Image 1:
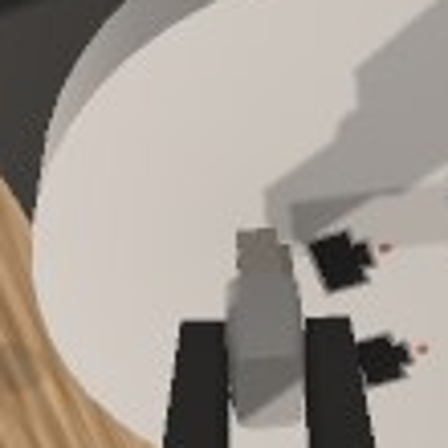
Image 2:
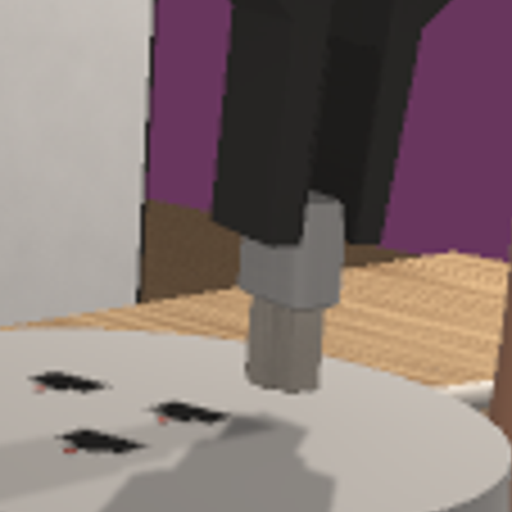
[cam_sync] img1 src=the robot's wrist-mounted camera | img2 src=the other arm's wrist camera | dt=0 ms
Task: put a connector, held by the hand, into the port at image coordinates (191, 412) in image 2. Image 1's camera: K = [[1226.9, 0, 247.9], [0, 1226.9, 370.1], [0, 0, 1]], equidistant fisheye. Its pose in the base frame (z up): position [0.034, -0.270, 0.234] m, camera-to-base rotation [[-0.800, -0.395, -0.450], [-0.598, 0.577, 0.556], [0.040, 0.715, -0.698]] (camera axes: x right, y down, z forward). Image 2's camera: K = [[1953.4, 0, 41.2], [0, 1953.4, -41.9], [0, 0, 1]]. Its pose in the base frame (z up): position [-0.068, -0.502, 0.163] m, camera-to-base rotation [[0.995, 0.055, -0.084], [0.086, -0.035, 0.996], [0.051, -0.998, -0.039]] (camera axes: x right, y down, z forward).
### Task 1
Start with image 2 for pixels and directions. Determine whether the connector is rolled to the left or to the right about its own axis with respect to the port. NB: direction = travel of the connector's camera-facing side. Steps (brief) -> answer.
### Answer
Across its leading end, its midline runs from (261, 385) to (300, 380)
Matched to the port, that would run from (267, 388) to (294, 378)
So it's rolled about 19° to the left
Final answer: left
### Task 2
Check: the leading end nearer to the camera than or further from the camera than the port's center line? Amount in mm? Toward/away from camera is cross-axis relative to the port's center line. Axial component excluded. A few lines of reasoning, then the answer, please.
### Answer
Image 2: leading end at (281, 383), port at (191, 412)
Image 1: leading end at (256, 256), port at (337, 262)
Let g be the gap along the axis, d the offset away from image 2's camera, and s the offset to the right in image 2
s ≈ 15.0 mm
In image 2 it looks 6.1 mm out along the axis: 0.97 g + 0.26 d - 0.01 s = 6.1
In image 1 it looks -13.0 mm across the axis (right is positive): -0.74 d - 0.68 s = -13.0
Solving: g = 5.4 mm, d = 3.8 mm
Final answer: 3.8 mm further
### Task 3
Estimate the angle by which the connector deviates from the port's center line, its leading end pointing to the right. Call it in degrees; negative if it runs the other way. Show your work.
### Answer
Leading end at (281, 383)
20 mm back along its center line: (290, 268)
If it were straight, that would be at (287, 266)
The difference has a component of 2.7 px to the right
At about 5.93 px/mm, that's 2.7 / 5.93 = 0.5 mm
Its tail end leans asin(0.5 / 20) = 1° that way, so its leading end points to the left
Final answer: -1
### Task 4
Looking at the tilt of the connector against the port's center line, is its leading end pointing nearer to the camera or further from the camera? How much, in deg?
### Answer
2 degrees further
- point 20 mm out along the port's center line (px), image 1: (348, 343)
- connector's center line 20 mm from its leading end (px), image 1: (264, 336)
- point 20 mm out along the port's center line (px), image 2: (197, 295)
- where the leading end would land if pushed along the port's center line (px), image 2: (279, 413)
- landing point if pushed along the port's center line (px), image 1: (255, 236)
